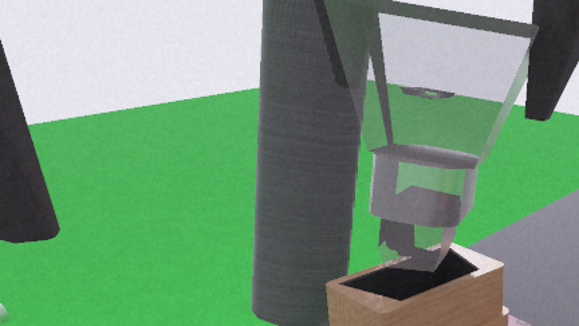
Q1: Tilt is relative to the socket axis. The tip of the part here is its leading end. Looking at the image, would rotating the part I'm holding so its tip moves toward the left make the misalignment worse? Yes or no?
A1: Yes
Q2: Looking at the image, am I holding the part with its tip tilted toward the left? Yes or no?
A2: Yes
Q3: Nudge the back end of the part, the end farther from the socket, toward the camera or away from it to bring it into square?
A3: Toward the camera
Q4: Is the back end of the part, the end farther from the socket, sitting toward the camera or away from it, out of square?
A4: Away from it
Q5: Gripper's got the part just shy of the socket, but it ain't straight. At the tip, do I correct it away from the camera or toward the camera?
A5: Away
